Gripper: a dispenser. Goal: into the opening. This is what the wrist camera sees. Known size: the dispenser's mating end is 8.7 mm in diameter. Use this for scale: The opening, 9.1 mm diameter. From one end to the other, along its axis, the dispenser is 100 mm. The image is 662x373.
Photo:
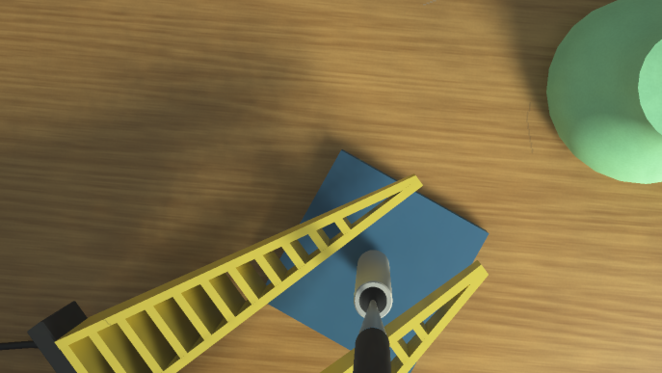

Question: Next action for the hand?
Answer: It's lined up and straight, so guide it straight in.
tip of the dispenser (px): (372, 302)
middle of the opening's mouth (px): (373, 300)
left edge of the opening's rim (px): (359, 300)
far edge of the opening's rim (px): (372, 314)
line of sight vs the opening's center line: 17°
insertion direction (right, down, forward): [0.00, 0.00, 1.00]
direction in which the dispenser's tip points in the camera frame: [0.00, 0.00, 1.00]
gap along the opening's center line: 1.3 mm
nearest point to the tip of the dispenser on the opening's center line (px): (373, 302)
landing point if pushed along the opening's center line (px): (372, 301)
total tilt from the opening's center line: 0°
